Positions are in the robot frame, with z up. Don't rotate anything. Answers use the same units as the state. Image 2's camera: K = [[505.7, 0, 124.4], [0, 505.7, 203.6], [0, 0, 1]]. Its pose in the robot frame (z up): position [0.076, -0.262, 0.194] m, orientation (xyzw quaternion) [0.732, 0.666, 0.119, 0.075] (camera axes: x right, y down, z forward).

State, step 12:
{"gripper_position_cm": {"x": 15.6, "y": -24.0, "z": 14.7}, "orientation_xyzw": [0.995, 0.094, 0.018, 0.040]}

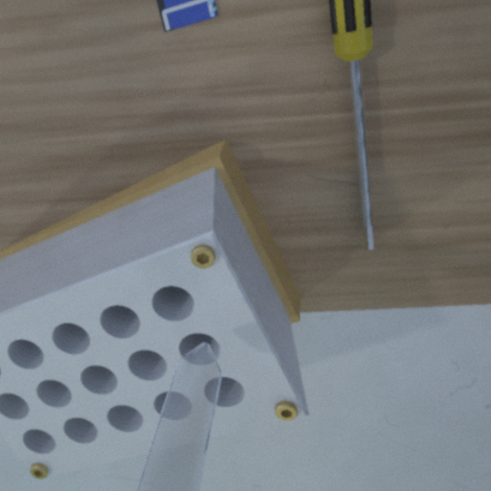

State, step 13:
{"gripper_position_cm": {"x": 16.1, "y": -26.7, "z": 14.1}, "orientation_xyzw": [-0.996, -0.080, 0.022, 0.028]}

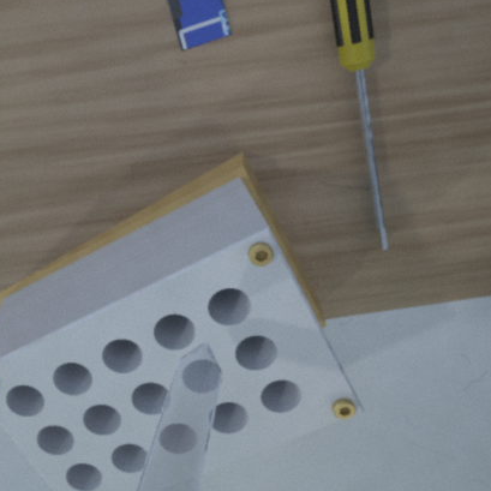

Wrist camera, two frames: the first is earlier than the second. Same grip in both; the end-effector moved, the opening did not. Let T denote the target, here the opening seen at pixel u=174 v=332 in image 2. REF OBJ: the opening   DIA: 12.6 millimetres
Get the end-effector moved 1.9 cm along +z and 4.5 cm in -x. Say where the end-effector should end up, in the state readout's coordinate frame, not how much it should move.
{"x": 11.6, "y": -26.7, "z": 16.0}
